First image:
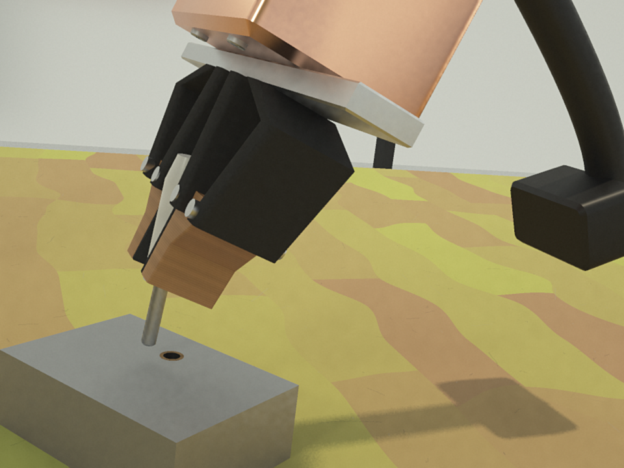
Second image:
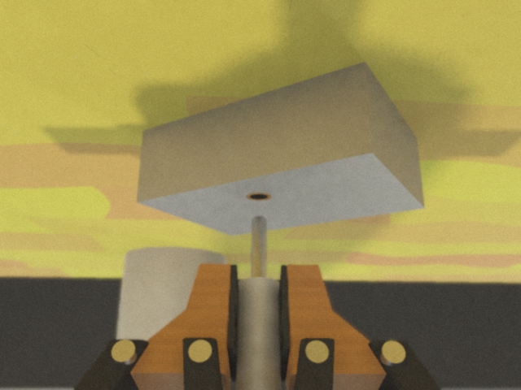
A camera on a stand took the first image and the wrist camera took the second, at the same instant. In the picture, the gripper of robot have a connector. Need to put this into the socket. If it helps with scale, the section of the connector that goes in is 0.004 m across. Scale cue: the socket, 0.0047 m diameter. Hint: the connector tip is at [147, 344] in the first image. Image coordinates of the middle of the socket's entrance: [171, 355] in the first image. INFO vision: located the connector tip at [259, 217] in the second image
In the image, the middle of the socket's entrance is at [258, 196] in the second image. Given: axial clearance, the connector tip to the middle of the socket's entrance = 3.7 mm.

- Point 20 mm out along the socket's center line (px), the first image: [177, 286]
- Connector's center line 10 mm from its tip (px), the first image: [155, 309]
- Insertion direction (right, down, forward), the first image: [-0.12, 0.96, 0.24]
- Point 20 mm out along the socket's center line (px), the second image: [258, 274]
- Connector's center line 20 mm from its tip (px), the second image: [258, 290]
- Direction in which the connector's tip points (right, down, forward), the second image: [0.00, -0.89, 0.45]
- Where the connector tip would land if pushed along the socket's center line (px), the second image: [259, 204]
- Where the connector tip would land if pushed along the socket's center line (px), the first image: [146, 357]

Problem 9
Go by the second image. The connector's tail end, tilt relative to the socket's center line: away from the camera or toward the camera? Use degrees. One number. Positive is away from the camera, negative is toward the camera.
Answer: -8

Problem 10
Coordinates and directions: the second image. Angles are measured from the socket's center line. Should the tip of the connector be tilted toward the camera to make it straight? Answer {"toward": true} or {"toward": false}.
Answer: {"toward": true}

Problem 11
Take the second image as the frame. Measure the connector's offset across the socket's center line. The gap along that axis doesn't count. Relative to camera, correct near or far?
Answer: Near

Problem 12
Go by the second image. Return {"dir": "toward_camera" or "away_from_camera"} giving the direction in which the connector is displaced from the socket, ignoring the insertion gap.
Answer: {"dir": "away_from_camera"}

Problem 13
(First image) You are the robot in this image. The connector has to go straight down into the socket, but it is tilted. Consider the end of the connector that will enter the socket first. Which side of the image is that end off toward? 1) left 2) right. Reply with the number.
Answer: 1

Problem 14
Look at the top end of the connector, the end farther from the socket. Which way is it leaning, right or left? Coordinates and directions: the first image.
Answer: Right
